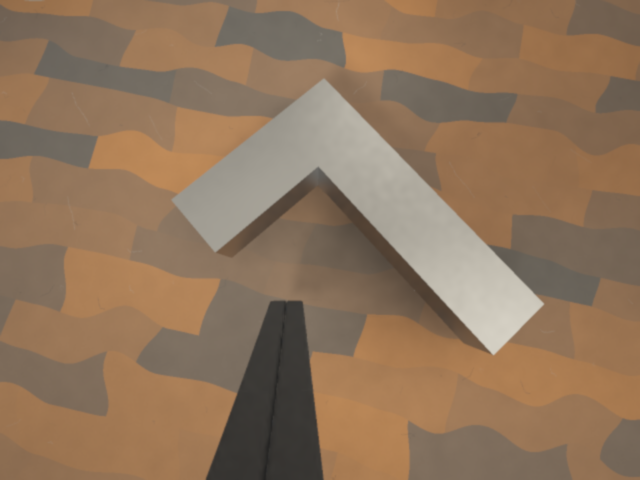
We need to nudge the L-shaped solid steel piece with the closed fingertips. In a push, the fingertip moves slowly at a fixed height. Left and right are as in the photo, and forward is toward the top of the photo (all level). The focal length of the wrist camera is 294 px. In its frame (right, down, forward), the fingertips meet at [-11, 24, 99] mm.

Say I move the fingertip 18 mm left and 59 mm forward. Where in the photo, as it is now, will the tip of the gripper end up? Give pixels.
[242, 147]

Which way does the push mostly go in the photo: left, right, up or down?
up

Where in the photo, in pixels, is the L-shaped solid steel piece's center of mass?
[352, 207]

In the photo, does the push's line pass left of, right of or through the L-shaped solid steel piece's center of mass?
Left of it

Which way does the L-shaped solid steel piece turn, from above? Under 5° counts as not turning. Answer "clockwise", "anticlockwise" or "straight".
clockwise

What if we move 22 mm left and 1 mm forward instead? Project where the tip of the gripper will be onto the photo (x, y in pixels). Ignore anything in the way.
[222, 307]
